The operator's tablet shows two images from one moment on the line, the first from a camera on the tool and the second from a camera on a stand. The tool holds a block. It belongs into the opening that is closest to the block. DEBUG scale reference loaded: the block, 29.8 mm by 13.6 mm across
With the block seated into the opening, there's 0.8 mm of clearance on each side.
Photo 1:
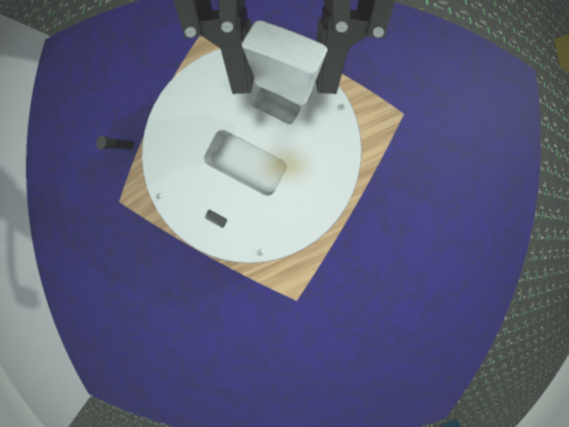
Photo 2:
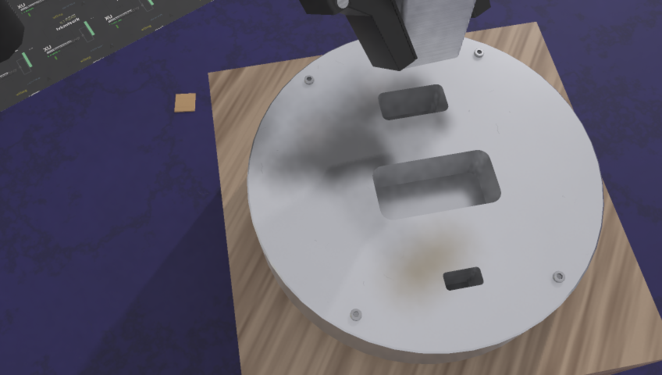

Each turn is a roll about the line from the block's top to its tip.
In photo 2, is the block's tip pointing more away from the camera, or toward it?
Away
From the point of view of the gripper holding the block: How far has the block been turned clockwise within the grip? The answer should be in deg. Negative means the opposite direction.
25.3
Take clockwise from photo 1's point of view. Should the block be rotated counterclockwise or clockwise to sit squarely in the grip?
Counterclockwise
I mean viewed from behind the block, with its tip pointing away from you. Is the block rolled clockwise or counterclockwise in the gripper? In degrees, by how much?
Clockwise, 25.3 deg
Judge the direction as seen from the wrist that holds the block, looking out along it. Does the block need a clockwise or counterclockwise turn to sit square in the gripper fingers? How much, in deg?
Counterclockwise, 25.3 deg
